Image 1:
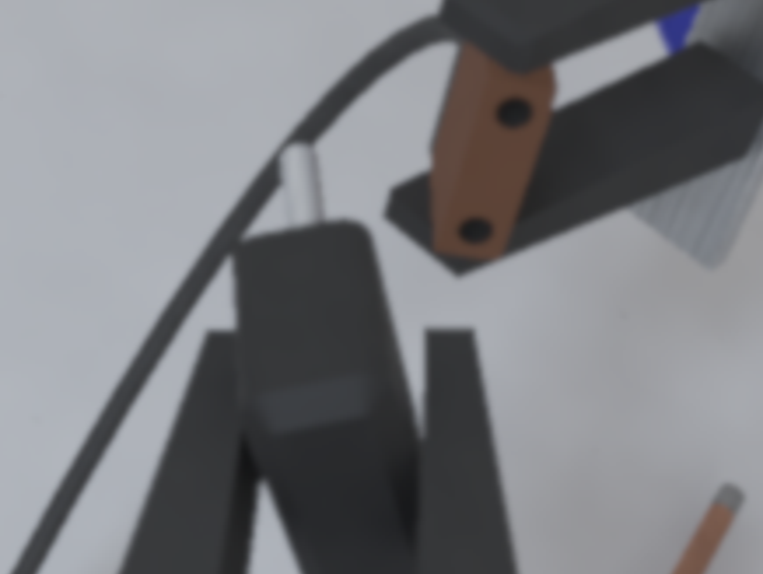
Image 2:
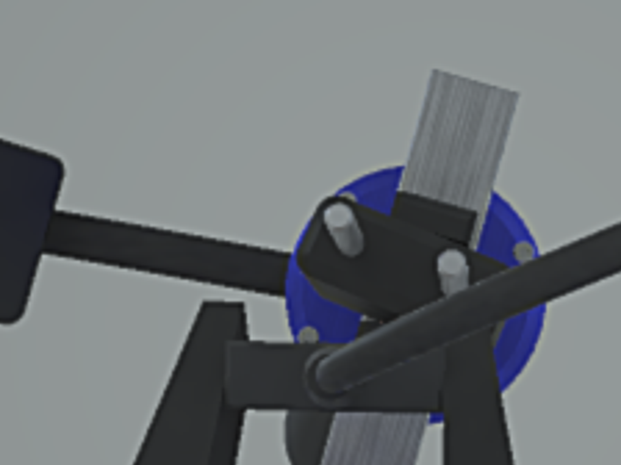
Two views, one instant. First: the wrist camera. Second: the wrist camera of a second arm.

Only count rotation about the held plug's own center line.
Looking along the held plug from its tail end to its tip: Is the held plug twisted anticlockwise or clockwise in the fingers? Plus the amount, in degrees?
7 degrees anticlockwise
